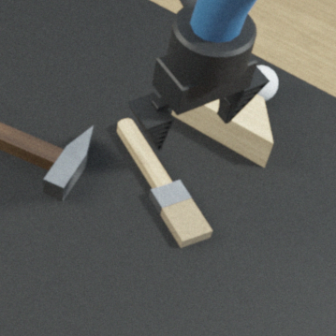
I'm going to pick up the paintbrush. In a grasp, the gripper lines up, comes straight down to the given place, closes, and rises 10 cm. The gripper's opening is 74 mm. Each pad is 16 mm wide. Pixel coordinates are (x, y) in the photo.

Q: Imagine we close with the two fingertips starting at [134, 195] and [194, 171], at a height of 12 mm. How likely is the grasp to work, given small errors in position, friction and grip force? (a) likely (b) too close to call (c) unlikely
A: b
